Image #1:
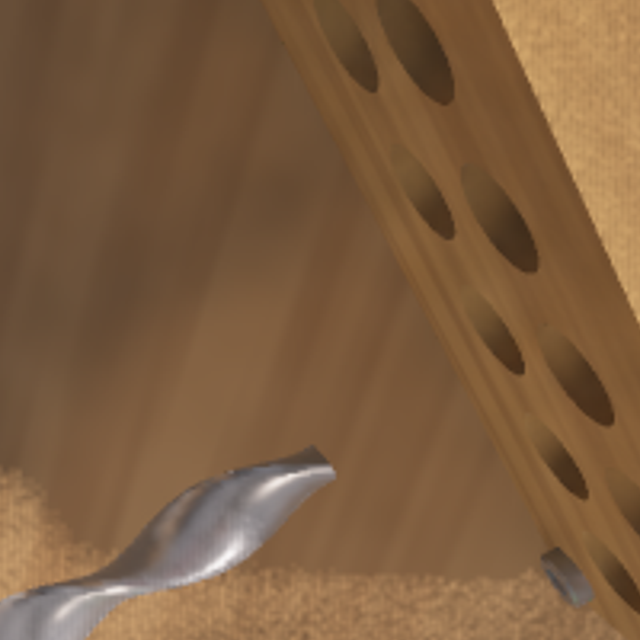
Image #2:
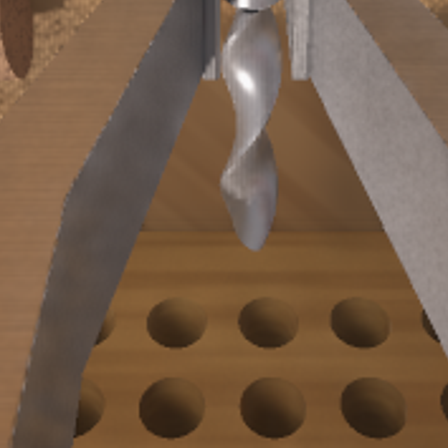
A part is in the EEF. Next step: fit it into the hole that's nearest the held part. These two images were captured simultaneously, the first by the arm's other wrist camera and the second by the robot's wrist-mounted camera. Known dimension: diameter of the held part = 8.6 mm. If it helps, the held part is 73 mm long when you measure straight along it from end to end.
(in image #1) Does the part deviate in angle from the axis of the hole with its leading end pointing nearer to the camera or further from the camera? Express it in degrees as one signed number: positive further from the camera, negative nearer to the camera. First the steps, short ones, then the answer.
Leading end at [323, 462]
30 mm back along its center line: [45, 623]
If it were straight, that would be at [46, 624]
The difference has a component of 0.1 px nearer to the camera
At about 1.69 px/mm, that's 0.1 / 1.69 = 0.1 mm
Its rear end leans asin(0.1 / 30) = 0° that way
So: 0

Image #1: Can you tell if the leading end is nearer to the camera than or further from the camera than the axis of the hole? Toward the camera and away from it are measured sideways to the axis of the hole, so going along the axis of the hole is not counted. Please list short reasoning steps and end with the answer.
Image #1: leading end at [323, 462], hole at [491, 330]
Image #2: leading end at [248, 229], hole at [268, 322]
Let g be the gap along the axis, d the offset away from image #1's camera, and s the offset downward in image #1
s ≈ 2.4 mm
In image #1 it looks 17.4 mm out along the axis: 0.97 g + 0.23 d = 17.4
In image #2 it looks -3.4 mm across the axis (right is positive): -0.5 d - 0.87 s = -3.4
Solving: g = 17.3 mm, d = 2.6 mm
So: further
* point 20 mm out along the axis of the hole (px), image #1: [283, 454]
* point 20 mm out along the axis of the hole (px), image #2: [270, 221]
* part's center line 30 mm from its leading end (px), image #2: [250, 60]
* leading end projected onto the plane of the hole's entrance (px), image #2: [247, 315]
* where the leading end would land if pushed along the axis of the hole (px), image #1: [500, 357]
